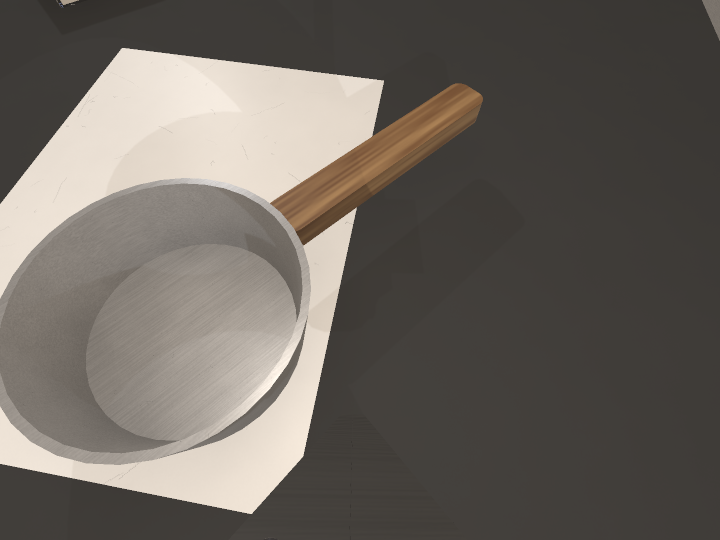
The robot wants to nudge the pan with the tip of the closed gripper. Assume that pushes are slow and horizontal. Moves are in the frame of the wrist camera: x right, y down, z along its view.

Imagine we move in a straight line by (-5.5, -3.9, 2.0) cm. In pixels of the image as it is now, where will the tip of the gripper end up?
(222, 318)

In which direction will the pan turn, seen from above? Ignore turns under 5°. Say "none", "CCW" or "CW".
none
